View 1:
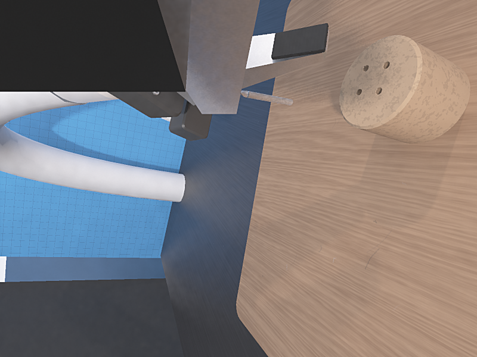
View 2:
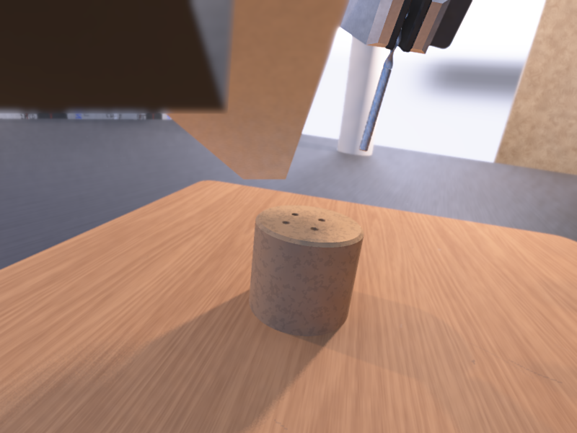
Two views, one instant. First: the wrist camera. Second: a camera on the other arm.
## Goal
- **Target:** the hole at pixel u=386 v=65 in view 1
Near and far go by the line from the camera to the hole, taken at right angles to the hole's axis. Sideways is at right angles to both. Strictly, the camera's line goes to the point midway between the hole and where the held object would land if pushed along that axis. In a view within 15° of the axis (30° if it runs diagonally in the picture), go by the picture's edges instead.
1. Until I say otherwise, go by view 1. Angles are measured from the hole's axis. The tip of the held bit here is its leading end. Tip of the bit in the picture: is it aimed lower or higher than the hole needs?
higher
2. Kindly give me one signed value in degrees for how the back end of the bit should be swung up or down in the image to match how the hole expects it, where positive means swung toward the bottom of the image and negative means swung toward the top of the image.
-5°
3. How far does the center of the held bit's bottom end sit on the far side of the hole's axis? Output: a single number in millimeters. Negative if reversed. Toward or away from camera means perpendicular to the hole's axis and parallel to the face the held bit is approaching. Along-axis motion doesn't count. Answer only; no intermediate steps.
11.6
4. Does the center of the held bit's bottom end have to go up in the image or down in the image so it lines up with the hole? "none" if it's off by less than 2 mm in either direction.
up
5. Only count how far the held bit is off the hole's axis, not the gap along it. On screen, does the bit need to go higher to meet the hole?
Yes
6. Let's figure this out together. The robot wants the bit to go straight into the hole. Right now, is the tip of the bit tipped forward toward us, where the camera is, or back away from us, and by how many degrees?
Back away from us, 4 degrees.
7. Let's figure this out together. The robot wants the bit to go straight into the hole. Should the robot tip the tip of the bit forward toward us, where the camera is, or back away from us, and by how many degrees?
Forward toward us, 4 degrees.
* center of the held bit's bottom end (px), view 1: (291, 102)
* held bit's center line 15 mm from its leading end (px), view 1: (266, 97)
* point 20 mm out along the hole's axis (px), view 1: (356, 51)
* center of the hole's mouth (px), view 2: (295, 214)
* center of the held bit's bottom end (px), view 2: (362, 150)
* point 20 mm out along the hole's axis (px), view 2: (300, 170)
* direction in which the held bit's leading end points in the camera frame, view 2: [-0.22, 0.93, 0.30]
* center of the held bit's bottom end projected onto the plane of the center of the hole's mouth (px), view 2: (346, 243)
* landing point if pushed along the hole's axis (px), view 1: (340, 117)
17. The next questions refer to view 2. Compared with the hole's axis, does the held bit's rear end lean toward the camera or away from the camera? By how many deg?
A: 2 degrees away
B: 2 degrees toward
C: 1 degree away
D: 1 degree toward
A
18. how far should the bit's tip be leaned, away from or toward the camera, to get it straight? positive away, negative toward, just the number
+2°
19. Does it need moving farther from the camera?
Yes.
